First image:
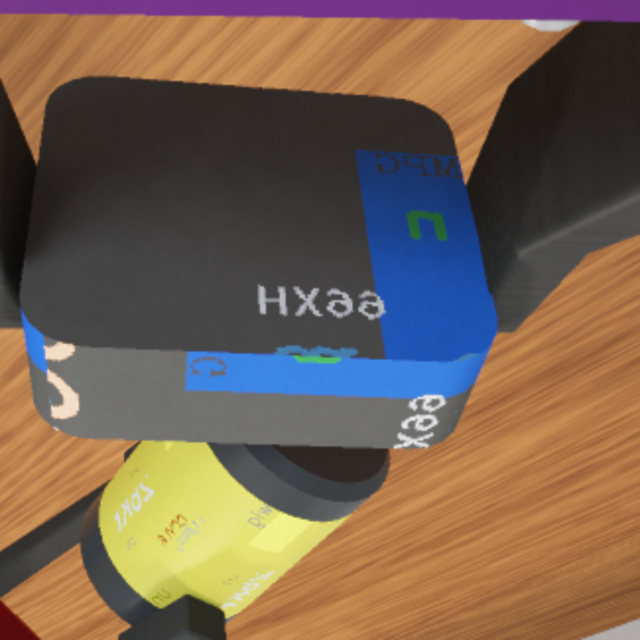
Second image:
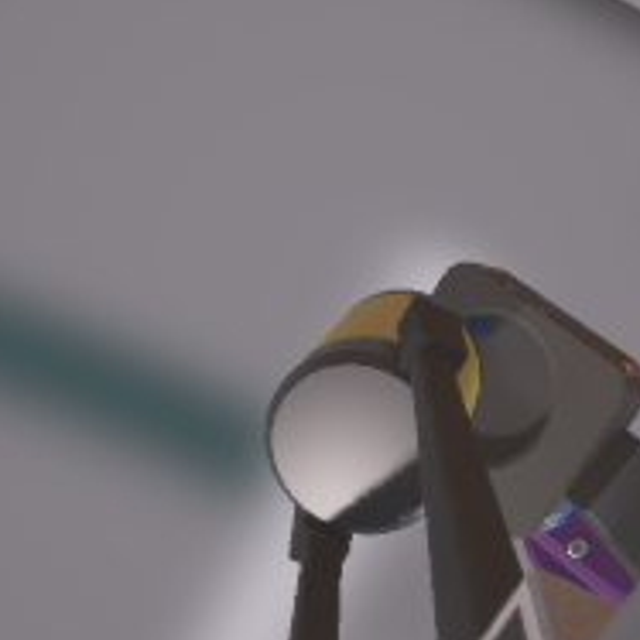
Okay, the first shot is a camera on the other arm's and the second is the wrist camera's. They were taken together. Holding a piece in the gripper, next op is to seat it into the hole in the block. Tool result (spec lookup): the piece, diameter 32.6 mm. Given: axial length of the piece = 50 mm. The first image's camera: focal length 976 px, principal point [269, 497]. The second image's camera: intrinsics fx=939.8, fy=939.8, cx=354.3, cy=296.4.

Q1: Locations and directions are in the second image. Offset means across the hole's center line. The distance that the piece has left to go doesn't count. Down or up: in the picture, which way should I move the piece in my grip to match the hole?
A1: down
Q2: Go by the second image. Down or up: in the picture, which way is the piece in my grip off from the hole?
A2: up
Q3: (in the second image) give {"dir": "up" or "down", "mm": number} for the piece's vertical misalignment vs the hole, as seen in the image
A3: {"dir": "up", "mm": 5.6}
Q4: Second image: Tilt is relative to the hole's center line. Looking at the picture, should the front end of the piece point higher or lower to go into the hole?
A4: lower
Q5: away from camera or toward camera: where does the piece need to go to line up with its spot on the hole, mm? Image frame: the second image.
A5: toward camera, 7.4 mm
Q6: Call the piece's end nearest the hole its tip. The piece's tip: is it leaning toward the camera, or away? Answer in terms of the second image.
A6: away
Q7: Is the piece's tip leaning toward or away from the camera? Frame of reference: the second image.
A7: It's leaning away from the camera.
